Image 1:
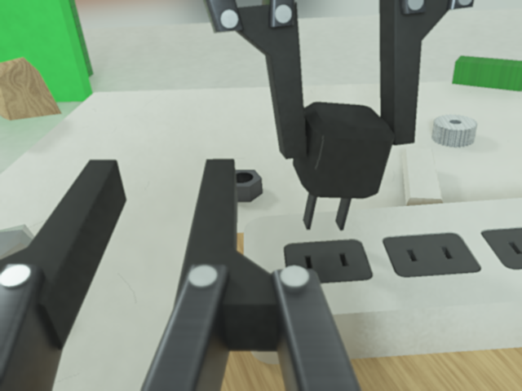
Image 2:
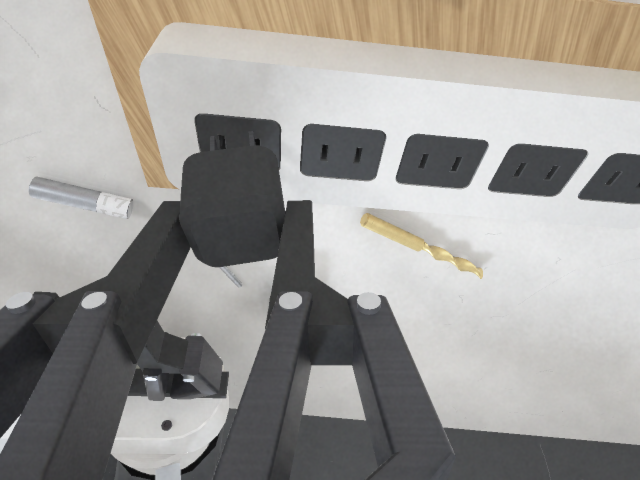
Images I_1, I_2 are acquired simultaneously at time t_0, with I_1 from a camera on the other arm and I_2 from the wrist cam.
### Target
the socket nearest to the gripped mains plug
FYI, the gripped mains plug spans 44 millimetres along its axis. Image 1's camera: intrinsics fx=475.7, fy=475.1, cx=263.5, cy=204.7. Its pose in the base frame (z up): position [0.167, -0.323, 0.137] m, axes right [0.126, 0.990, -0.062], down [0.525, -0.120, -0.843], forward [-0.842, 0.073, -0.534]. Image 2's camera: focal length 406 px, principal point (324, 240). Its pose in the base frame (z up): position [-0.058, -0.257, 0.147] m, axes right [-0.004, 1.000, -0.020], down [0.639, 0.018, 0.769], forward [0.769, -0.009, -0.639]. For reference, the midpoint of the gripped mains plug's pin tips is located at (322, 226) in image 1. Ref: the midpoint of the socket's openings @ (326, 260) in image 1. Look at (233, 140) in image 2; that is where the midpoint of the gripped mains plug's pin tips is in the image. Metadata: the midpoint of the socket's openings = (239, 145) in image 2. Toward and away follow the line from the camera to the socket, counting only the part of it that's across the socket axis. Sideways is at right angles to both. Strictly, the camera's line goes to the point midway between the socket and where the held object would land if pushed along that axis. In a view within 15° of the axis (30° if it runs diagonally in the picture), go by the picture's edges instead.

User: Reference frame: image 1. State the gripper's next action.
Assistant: Swing the gripped mains plug's rear end 11° left, pivoting on its tip. Turn it 7° clockwise, as seen from its rear end. Move the gripped mains plug 1 mm right and 9 mm closer to the camera. Then guide it straight in.
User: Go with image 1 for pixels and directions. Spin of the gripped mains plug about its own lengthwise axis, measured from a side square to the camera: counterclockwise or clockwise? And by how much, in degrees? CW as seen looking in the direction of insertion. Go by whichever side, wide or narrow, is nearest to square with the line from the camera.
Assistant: counterclockwise, 22°
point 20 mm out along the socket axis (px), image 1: (326, 215)
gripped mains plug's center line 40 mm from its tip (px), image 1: (346, 125)
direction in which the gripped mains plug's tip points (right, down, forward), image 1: [-0.13, 0.84, 0.52]
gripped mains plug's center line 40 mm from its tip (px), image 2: (237, 229)
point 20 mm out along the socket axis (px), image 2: (230, 182)
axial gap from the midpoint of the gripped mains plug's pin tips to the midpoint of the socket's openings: 9 mm
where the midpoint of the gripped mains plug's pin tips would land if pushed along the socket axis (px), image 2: (237, 124)
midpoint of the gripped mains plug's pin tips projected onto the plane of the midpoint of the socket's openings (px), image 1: (322, 246)
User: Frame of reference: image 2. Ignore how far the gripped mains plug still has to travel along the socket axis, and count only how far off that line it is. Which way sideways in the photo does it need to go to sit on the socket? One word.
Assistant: right
